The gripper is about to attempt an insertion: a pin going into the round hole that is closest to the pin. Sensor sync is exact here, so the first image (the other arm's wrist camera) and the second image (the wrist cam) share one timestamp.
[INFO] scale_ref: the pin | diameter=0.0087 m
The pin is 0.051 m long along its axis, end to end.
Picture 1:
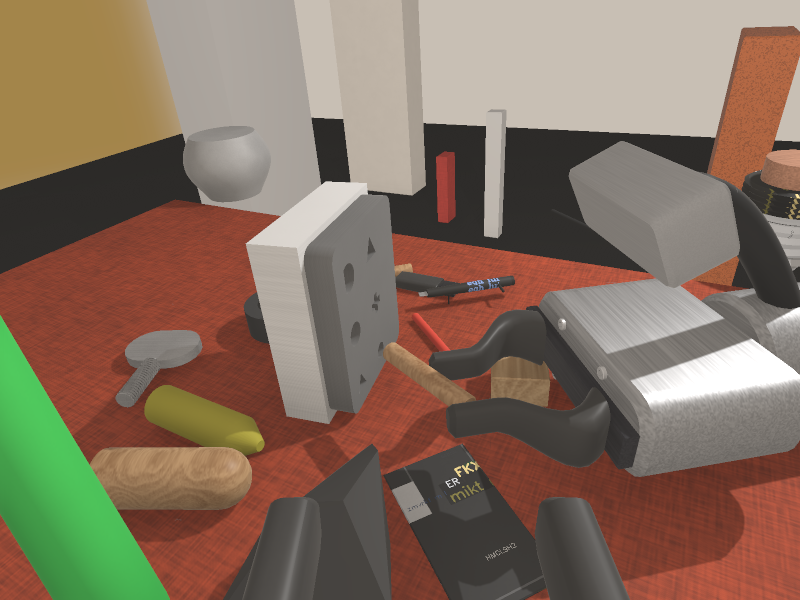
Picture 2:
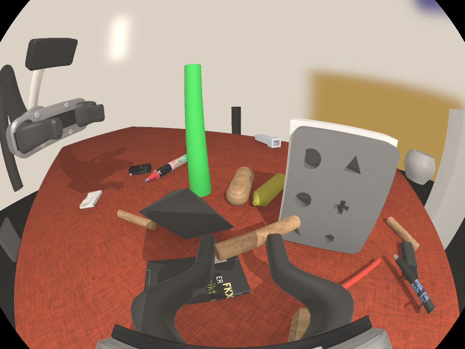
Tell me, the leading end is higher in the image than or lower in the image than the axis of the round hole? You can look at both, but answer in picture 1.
Lower

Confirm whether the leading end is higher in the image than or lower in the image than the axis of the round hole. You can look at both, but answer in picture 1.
Lower
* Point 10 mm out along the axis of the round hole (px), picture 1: (376, 336)
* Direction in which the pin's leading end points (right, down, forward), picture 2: [0.89, -0.16, 0.43]
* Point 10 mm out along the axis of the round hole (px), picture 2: (301, 208)

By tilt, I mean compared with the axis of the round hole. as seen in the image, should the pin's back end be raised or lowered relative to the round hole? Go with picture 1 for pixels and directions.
it should be raised.

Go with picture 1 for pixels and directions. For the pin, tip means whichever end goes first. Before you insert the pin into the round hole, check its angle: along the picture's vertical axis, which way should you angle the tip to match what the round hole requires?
Down

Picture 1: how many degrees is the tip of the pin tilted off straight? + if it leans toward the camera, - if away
-31°

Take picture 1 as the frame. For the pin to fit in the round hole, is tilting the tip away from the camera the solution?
No
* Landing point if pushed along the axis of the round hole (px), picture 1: (355, 346)
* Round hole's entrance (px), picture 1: (355, 333)
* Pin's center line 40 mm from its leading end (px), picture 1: (449, 392)

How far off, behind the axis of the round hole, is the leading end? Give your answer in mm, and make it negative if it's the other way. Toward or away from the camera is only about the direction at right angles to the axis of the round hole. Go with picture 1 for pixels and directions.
+2

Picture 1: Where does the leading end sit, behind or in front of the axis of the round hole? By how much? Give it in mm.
Behind, 2 mm
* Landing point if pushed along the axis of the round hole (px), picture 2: (299, 206)
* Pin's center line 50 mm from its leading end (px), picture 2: (218, 252)
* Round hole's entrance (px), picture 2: (303, 199)
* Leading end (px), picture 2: (295, 221)
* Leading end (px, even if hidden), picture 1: (390, 350)
